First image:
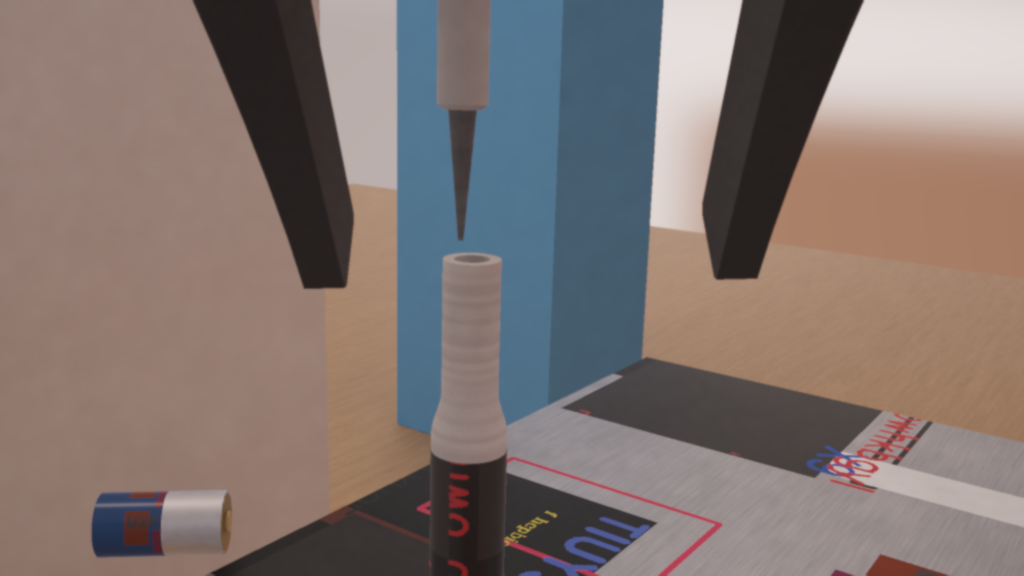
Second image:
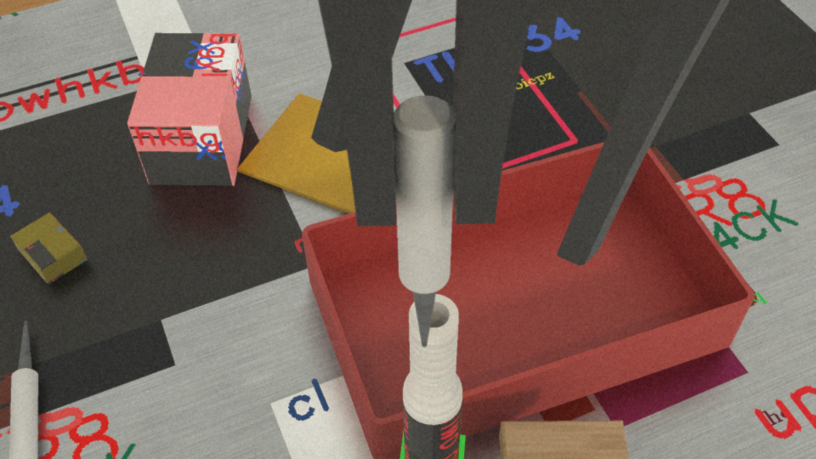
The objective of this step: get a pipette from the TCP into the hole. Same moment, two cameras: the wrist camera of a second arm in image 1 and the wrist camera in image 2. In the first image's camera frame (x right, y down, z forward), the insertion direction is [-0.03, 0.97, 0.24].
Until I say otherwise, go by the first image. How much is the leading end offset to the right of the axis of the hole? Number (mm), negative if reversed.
-2

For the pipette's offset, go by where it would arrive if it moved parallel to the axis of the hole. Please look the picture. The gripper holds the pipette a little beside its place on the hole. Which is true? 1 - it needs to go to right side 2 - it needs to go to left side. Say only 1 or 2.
1

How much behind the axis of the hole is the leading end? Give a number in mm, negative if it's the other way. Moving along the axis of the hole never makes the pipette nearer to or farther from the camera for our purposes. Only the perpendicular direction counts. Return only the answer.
9

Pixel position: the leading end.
(460, 239)

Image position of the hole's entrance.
(472, 258)

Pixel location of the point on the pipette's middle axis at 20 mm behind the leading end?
(462, 143)

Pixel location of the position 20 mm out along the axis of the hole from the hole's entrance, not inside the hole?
(474, 158)

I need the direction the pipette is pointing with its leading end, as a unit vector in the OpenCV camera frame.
[-0.03, 0.97, 0.24]

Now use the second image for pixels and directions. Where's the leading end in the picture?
(424, 345)

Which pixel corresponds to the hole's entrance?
(433, 314)

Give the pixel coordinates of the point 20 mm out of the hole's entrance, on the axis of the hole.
(434, 263)

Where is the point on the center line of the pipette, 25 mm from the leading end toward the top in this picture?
(424, 281)

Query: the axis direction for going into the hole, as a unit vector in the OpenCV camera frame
[0.01, 0.62, 0.78]

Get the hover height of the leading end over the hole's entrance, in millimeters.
2

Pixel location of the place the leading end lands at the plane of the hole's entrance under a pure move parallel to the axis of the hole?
(424, 349)

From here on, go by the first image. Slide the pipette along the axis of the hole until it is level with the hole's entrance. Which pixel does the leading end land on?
(460, 249)

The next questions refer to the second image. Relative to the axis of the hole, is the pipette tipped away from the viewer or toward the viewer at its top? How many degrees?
0 deg
